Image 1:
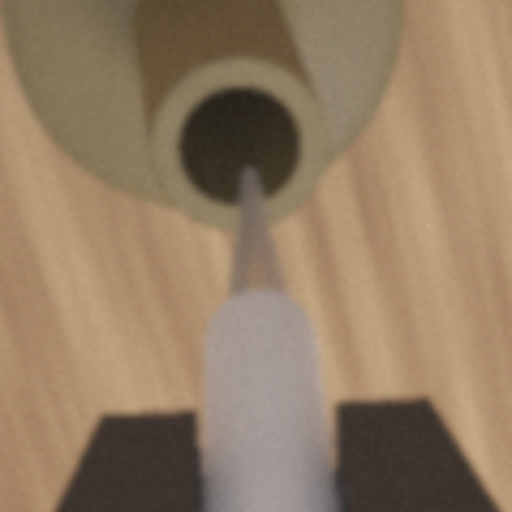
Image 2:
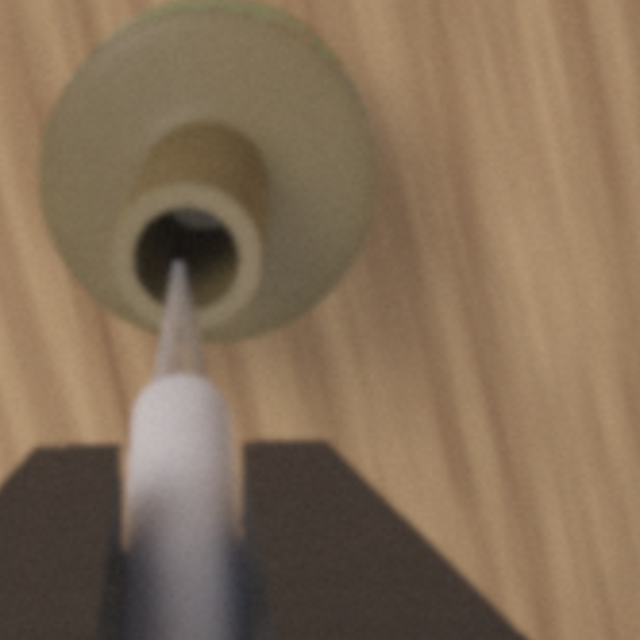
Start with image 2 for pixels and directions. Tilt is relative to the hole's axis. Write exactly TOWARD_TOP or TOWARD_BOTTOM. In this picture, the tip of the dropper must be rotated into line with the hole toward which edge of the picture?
TOWARD_BOTTOM

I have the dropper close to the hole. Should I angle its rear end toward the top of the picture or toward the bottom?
Top

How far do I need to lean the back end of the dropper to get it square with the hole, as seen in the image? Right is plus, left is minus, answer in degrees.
-3.7°

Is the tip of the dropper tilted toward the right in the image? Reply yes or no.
no

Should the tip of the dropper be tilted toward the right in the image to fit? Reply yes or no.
yes
